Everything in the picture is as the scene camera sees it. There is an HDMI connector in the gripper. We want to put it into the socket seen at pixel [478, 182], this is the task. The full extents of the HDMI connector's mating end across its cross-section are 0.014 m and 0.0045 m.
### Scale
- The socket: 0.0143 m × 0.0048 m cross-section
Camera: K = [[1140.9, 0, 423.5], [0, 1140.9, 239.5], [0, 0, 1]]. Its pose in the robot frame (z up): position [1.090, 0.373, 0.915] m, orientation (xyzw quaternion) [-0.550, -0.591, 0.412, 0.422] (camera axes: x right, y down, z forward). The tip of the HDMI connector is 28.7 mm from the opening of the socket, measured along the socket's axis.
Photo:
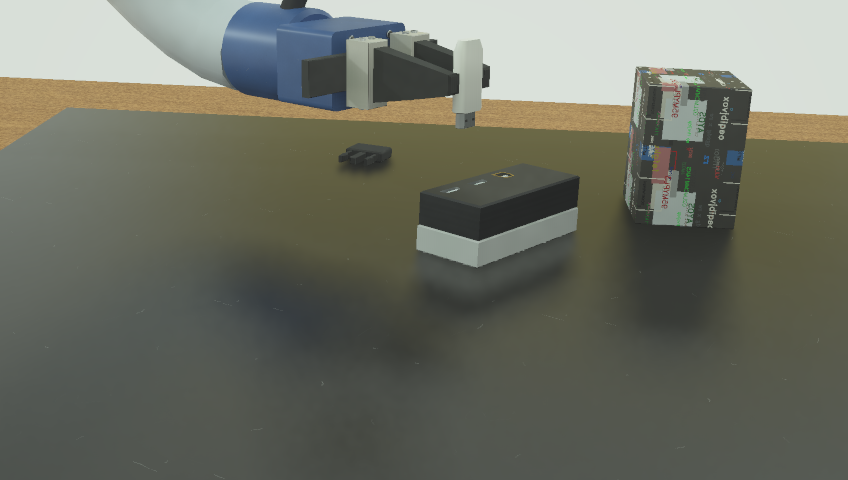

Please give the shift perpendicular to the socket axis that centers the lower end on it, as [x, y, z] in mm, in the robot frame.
[10.8, 8.3, 0.0]
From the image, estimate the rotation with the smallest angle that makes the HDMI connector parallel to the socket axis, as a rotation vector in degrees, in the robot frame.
[-2, 0, 0]
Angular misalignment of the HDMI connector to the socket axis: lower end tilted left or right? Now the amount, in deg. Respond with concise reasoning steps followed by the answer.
Lower end at [466, 126]
30 mm back along its center line: [467, 73]
If it were straight, that would be at [469, 73]
The difference has a component of 1.5 px left
At about 1.81 px/mm, that's 1.5 / 1.81 = 0.8 mm
Its top leans asin(0.8 / 30) = 2° that way, so its lower end points right
Final answer: right, 2°
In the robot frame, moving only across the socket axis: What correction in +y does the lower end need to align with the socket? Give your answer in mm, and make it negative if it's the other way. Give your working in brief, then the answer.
Move right ≈ 8.5 mm, along [0.02, 1.00, 0.00]
Move away from the camera ≈ -10.6 mm, along [-1.00, 0.02, 0.00]
y: 8.5 × 1.0 + -10.6 × 0.02 = 8.3 mm
Final answer: 8.3
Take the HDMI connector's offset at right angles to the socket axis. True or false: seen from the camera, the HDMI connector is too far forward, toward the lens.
False
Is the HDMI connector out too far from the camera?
Yes
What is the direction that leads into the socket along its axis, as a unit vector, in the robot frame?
[0.00, 0.00, -1.00]
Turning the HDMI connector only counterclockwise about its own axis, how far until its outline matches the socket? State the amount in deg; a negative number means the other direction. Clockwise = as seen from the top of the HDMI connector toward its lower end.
0
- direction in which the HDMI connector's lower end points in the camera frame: [-0.02, 0.95, 0.31]
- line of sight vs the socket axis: 75°
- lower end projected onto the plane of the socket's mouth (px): [463, 176]
